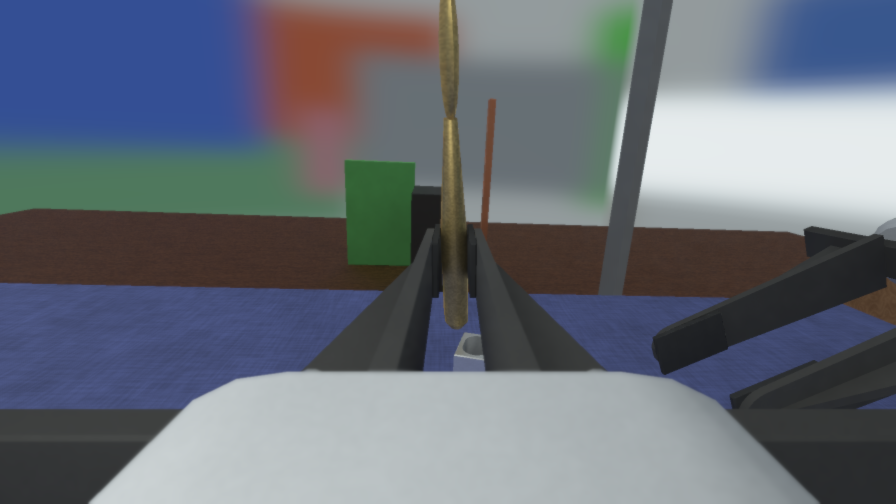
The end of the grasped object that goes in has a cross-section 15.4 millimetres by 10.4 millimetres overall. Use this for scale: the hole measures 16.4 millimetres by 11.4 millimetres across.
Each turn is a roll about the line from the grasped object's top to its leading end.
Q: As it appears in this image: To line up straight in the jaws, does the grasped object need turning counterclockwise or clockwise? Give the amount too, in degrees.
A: 7° clockwise
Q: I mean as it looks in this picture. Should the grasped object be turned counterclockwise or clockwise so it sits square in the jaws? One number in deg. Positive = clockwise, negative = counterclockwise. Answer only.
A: 7
